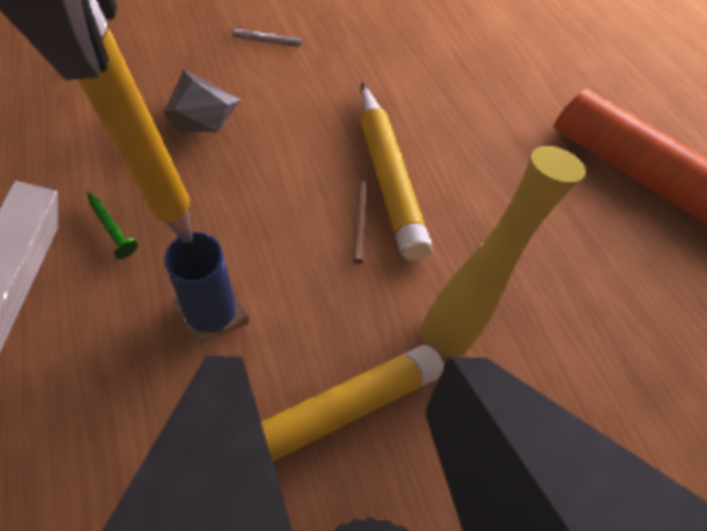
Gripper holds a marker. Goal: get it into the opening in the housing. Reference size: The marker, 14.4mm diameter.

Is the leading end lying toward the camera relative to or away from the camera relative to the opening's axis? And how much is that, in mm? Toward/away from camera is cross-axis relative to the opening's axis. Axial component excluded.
0.2 mm toward
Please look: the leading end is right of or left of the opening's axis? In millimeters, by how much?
0.7 mm right
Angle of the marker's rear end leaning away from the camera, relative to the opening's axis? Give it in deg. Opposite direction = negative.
2.3
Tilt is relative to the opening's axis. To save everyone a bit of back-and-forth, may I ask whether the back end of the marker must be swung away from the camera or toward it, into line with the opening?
Toward
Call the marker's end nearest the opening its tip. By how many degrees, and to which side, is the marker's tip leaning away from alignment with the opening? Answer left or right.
5.7 degrees, right
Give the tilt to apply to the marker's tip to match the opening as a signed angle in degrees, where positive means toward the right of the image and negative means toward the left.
-5.7°
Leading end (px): (192, 248)
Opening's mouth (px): (193, 256)
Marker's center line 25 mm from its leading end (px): (174, 213)
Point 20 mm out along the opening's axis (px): (185, 230)
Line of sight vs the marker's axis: 34.4°
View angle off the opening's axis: 31.0°
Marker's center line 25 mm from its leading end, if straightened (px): (181, 213)
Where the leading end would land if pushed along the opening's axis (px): (195, 256)
